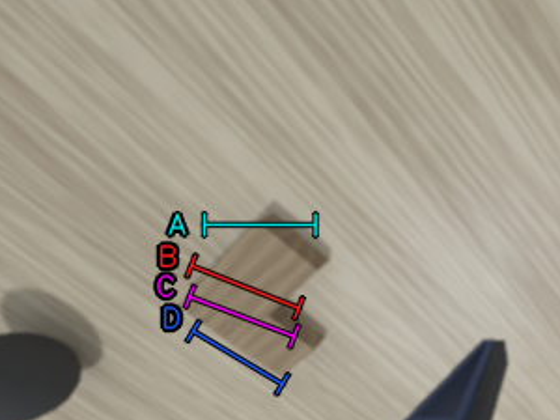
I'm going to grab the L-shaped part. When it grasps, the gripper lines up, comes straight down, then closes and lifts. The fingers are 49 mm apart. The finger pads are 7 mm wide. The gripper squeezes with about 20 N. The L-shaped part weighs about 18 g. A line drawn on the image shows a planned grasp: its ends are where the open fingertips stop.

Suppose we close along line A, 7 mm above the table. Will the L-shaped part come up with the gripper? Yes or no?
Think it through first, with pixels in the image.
Open fingertips: (204, 224) and (315, 224)
Way in: clear.
The fingers overlap it by 3 mm from their tips.
They meet a corner or a slope.
That's too steep for friction to hold.
Answer: No
